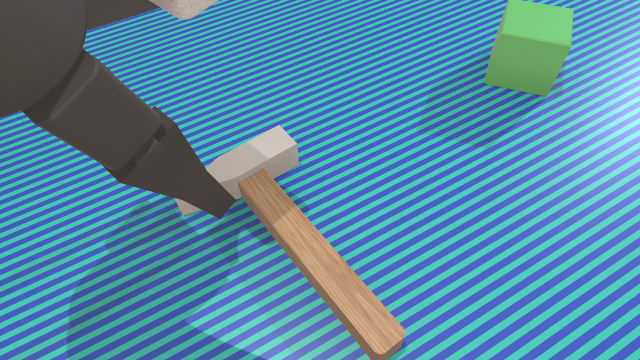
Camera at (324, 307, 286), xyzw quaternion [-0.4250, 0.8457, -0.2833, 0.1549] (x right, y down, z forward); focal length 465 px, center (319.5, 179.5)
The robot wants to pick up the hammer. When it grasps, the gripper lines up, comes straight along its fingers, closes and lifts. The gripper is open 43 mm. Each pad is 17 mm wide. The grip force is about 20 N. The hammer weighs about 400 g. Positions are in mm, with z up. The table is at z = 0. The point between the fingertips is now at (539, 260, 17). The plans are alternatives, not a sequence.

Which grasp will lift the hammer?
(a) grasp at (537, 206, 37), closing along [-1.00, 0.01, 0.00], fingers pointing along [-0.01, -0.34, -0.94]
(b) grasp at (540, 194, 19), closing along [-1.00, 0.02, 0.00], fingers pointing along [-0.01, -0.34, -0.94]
(b)

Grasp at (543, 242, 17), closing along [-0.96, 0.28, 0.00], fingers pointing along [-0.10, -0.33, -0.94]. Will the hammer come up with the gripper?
Yes.

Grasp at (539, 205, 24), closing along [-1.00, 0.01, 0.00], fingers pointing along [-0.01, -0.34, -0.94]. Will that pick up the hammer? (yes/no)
yes

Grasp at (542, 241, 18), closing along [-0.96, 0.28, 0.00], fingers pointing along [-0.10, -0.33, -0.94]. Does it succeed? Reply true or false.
true
